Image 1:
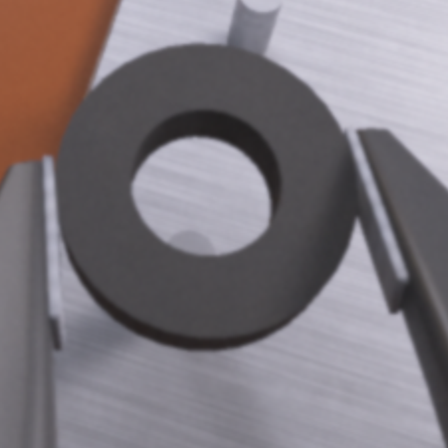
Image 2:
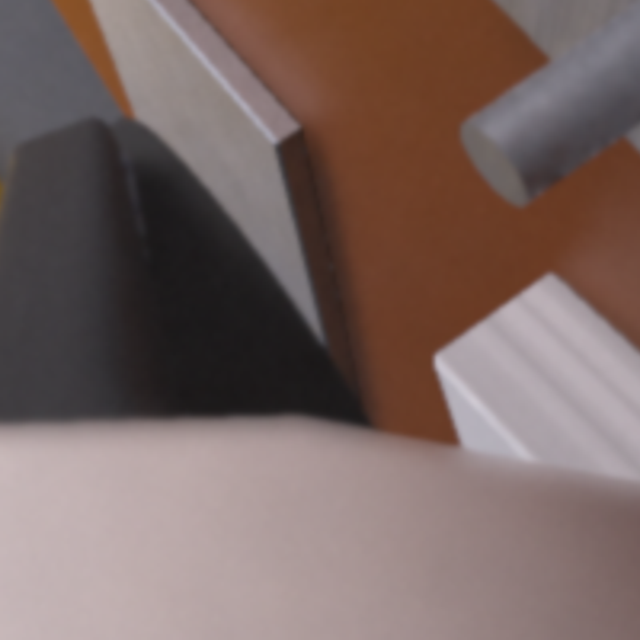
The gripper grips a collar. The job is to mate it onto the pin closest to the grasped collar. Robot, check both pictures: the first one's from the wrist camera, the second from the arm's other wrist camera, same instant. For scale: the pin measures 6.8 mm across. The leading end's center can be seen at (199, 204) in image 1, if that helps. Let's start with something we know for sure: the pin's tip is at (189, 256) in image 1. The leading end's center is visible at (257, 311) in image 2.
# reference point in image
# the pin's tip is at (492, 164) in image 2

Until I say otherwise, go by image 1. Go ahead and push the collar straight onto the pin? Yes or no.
Yes. It's lined up and straight, so push it straight on.
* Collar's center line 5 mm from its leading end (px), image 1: (203, 190)
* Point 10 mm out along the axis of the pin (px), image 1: (195, 235)
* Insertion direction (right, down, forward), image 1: [-0.02, 0.48, 0.88]
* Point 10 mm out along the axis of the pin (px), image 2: (373, 248)
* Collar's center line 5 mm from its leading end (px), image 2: (196, 354)
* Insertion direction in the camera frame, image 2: [0.83, -0.55, 0.12]
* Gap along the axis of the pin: 18.7 mm
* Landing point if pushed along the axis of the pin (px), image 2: (481, 155)
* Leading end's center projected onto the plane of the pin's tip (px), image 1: (188, 246)
